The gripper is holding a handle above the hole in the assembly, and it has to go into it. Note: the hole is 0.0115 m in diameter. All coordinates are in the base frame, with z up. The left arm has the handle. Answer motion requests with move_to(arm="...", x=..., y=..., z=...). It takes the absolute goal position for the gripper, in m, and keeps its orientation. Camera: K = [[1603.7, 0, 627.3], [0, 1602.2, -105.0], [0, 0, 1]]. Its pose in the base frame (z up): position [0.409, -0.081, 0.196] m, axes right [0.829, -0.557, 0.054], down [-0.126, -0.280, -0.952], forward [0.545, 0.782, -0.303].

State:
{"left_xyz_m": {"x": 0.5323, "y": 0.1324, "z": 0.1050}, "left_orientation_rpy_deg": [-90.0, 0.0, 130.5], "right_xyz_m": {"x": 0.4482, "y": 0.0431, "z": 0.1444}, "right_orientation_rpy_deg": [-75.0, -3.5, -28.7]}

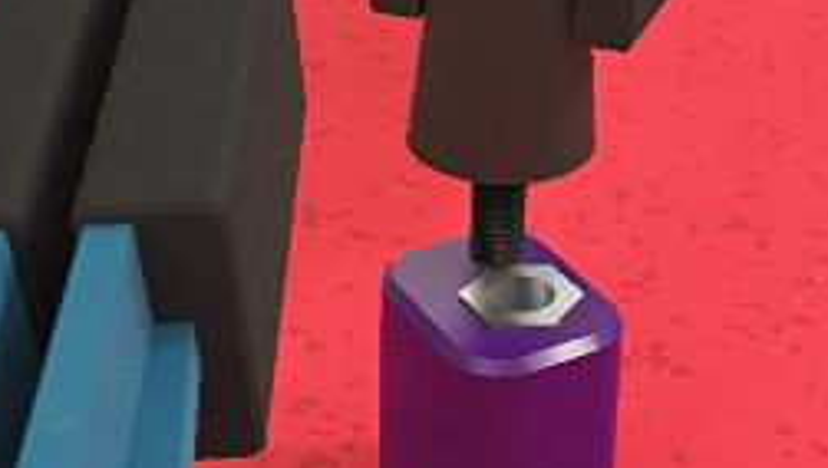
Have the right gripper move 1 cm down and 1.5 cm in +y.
move_to(arm="right", x=0.4482, y=0.0581, z=0.1344)
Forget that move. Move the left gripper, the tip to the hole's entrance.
move_to(arm="left", x=0.5305, y=0.1198, z=0.1048)
